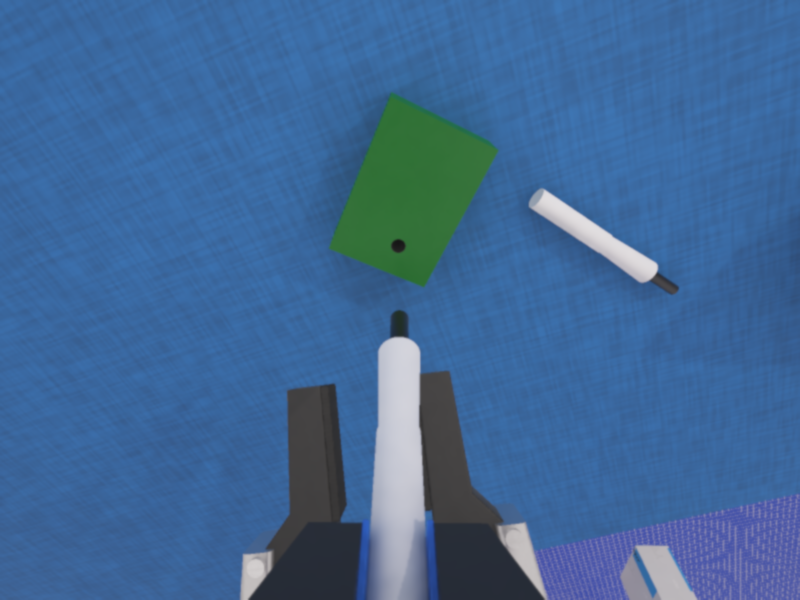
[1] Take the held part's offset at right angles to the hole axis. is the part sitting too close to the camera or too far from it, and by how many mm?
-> too close to the camera, 1.3 mm
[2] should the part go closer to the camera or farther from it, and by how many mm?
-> farther from the camera, 1.3 mm
